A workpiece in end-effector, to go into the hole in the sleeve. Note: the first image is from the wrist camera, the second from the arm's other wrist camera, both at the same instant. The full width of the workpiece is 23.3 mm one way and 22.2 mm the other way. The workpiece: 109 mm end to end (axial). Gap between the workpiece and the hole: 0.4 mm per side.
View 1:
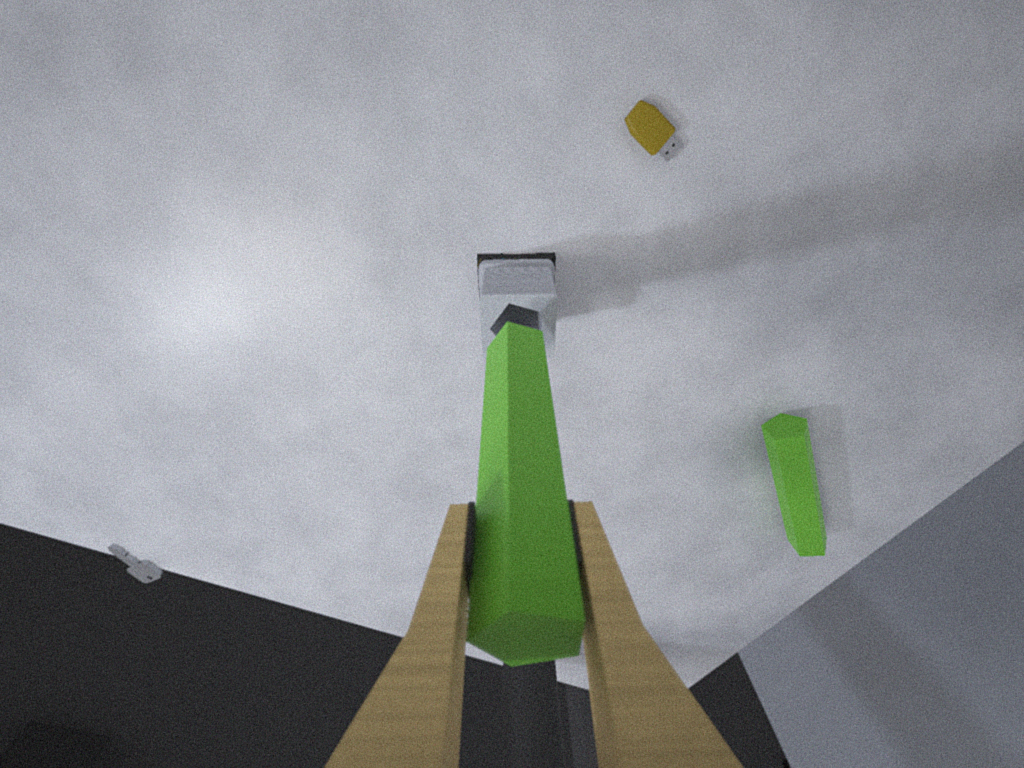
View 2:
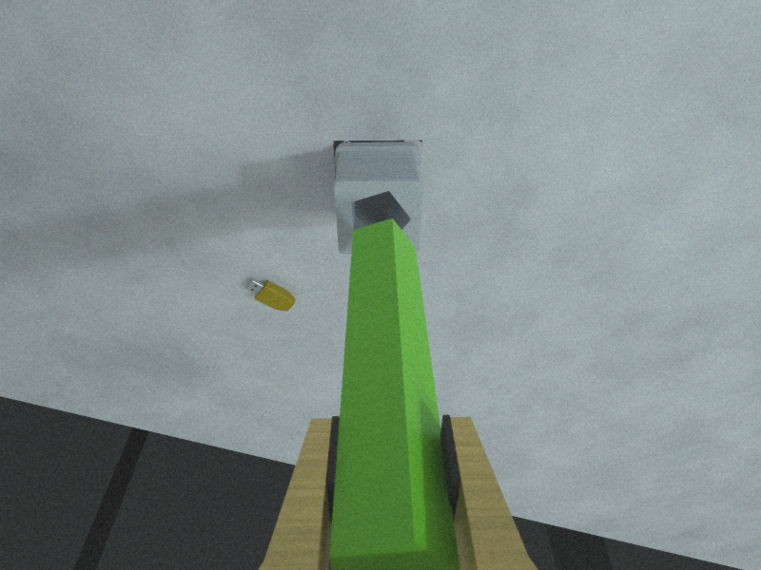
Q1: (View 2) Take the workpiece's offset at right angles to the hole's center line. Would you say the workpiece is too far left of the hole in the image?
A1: No

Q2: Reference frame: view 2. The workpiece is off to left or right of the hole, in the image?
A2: Right

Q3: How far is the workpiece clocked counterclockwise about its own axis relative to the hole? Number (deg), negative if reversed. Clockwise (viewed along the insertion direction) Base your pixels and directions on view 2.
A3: 0
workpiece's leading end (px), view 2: [381, 247]
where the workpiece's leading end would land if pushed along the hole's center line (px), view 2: [380, 222]

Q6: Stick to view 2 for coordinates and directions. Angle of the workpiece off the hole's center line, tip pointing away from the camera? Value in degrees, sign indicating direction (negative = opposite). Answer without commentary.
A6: 0
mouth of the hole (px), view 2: [378, 219]
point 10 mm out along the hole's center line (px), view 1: [518, 339]
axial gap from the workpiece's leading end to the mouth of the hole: 18.6 mm
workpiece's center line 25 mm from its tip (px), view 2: [382, 288]
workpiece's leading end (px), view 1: [517, 347]
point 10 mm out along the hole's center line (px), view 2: [378, 232]

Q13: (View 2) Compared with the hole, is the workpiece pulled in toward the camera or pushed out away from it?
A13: Pushed out

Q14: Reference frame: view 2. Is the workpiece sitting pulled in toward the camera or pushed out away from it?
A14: Pushed out away from the camera, 1.4 mm.
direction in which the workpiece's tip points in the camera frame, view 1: [-0.01, -0.58, 0.81]
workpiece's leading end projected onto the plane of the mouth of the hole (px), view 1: [516, 325]
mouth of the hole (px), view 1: [518, 328]

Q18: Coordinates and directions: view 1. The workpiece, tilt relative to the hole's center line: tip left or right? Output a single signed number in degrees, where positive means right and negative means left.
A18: 0
